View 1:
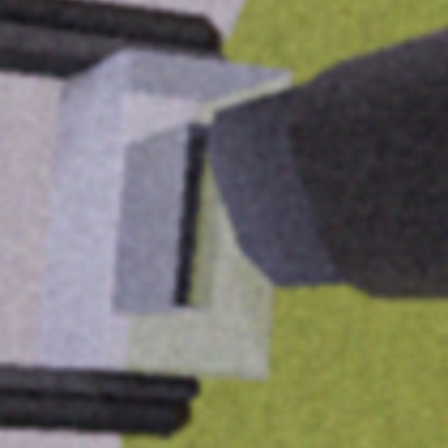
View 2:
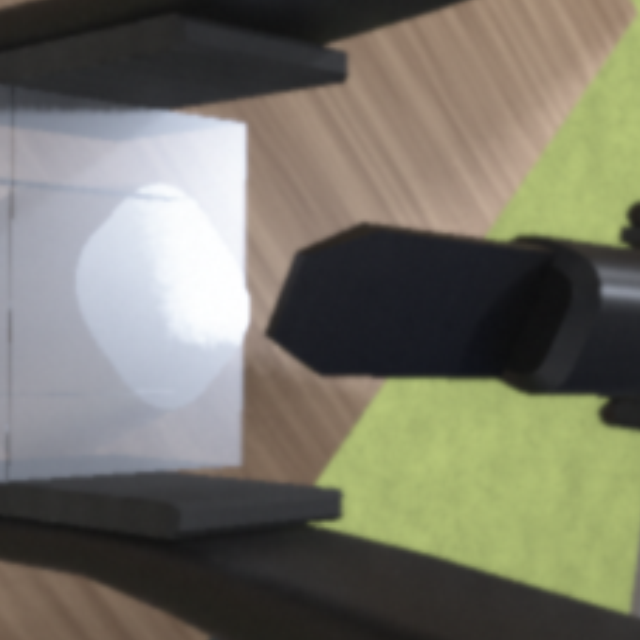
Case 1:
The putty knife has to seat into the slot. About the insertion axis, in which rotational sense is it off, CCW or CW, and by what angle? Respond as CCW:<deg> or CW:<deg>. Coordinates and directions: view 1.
CCW:25
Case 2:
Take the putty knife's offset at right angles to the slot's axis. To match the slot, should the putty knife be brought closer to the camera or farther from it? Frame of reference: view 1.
Farther
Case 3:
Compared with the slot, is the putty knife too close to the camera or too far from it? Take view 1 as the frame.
Too close
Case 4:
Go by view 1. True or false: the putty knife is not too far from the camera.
True
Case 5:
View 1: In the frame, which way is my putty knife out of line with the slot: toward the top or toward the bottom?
top
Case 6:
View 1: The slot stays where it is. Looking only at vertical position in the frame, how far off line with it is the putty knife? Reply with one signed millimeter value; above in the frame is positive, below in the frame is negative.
+0.7 mm
